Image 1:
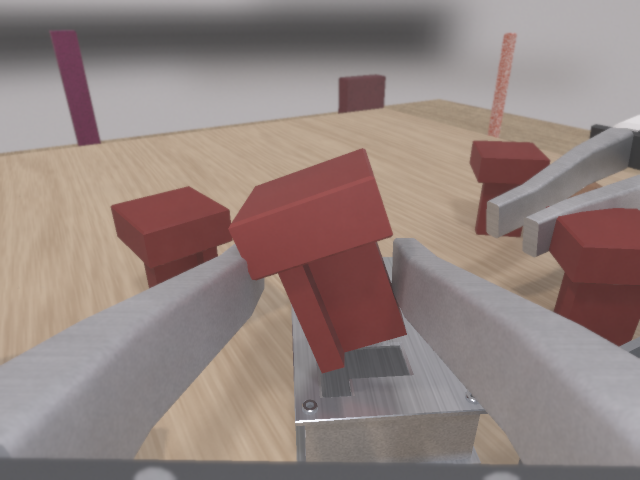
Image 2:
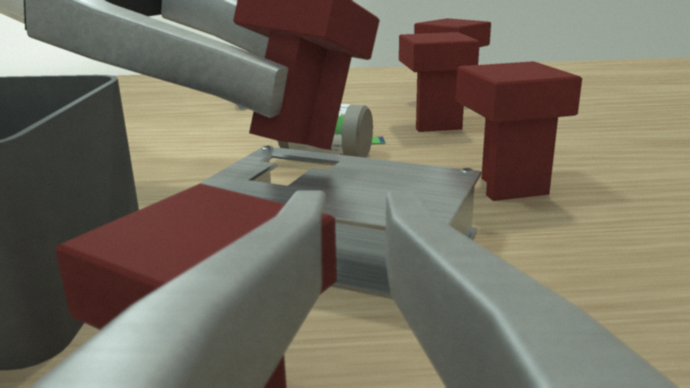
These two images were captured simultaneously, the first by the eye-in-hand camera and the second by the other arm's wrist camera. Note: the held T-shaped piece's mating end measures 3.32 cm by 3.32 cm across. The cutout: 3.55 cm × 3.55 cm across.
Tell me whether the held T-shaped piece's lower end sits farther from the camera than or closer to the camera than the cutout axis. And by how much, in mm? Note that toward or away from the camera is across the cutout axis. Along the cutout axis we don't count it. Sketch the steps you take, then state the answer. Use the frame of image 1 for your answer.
Image 1: lower end at (363, 335), cutout at (362, 360)
Image 2: lower end at (283, 139), cutout at (287, 169)
Let g be the gap along the axis, d the offset away from image 1's camera, and s the offset to the right in image 1
s ≈ -0.2 mm
In image 1 it looks 9.5 mm out along the axis: 0.75 g + 0.66 d = 9.5
In image 2 it looks 13.6 mm out along the axis: 0.94 g - 0.22 d - 0.26 s = 13.6
Solving: g = 14.0 mm, d = -1.6 mm
Answer: 1.6 mm closer
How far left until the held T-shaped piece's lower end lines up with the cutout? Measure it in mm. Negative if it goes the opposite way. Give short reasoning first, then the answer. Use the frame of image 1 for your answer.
Lower end at (363, 335), cutout at (362, 360)
Gap along the axis ≈ 14.0 mm
Pushed straight in, it lands at (361, 362)
Its miss has a component of 0.5 px left
Scale that way ≈ 2.48 px/mm
Offset = 0.5 / 2.48 = 0.2 mm
Answer: -0.2
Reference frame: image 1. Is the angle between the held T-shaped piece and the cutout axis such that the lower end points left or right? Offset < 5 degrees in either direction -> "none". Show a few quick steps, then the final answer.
Lower end at (363, 335)
50 mm back along its center line: (319, 221)
If it were straight, that would be at (368, 218)
The difference has a component of 50.3 px left
At about 2.88 px/mm, that's 50.3 / 2.88 = 17.5 mm
Its rear end leans asin(17.5 / 50) = 20° that way, so its lower end points right
Answer: Right
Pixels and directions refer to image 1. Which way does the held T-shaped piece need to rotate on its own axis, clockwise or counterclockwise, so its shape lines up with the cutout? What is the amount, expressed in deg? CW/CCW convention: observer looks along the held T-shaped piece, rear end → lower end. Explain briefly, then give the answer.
Across its lower end, its midline runs from (323, 346) to (404, 323)
Matched to the cutout, that would run from (323, 348) to (403, 321)
So it's rolled about 5° clockwise
Answer: 5 degrees counterclockwise
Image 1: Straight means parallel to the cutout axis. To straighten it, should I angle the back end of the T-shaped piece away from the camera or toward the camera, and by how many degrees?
Toward the camera, 3 degrees
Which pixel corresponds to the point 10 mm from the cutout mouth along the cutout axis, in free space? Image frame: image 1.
(363, 340)
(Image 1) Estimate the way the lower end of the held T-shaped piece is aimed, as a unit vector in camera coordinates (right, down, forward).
[0.34, 0.88, 0.34]
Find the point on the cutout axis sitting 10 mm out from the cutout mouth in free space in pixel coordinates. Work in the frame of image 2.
(286, 148)
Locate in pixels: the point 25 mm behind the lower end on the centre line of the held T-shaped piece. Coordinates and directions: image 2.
(294, 86)
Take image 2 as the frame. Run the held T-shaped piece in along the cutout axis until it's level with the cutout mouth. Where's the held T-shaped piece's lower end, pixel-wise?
(285, 168)
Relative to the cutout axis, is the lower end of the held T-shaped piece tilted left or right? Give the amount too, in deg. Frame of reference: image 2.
16 degrees left
